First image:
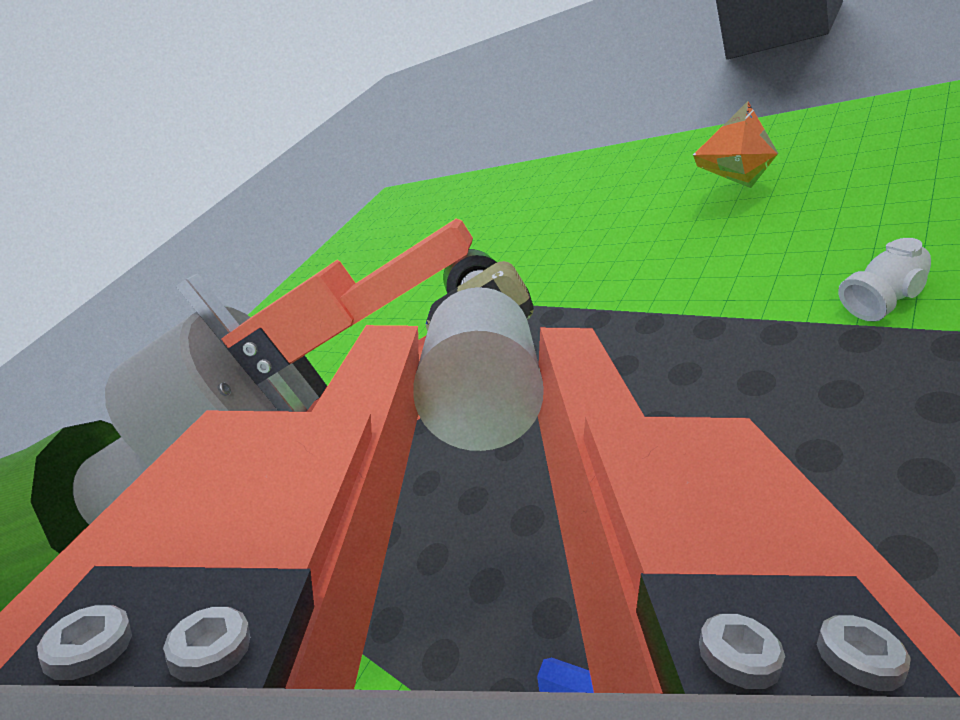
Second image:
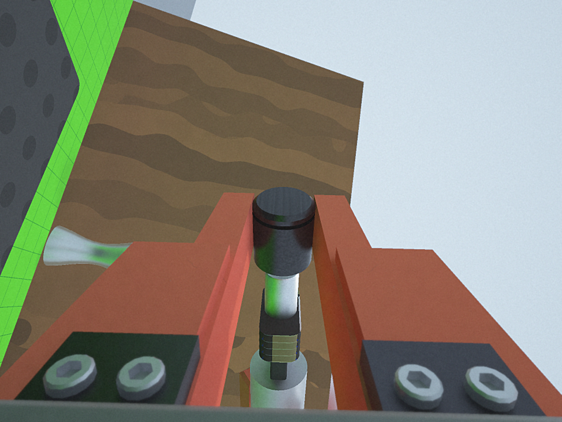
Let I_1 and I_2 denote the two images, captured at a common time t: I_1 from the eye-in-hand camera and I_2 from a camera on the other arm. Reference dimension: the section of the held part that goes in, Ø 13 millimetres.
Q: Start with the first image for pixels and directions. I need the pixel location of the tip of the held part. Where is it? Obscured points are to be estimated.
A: [479, 289]
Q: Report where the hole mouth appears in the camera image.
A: [477, 286]
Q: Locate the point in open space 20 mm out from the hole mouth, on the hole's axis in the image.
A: [484, 296]
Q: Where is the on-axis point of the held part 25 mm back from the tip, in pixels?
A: [479, 310]
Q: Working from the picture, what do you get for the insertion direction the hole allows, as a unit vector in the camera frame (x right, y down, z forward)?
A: [-0.11, -0.27, 0.96]
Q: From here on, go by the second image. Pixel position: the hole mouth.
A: [282, 256]
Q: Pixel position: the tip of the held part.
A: [282, 269]
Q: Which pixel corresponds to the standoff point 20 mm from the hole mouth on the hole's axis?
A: [281, 294]
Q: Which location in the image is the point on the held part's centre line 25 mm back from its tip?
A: [280, 320]
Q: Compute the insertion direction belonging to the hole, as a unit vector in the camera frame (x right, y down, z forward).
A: [0.02, -0.84, -0.54]
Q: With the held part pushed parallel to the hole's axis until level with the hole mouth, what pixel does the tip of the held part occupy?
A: [282, 256]
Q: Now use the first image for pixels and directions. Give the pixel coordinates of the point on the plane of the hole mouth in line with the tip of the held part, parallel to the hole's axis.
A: [477, 286]
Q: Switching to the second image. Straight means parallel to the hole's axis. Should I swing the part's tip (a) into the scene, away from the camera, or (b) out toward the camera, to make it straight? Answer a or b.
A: b
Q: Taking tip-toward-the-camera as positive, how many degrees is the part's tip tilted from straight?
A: -8 degrees
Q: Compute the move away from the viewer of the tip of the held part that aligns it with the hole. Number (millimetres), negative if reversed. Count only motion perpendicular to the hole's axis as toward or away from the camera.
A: -0.1
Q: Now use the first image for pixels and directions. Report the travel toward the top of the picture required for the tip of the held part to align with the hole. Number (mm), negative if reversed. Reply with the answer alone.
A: 0.0
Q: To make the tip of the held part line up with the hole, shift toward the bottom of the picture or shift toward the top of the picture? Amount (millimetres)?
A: 0.0 mm
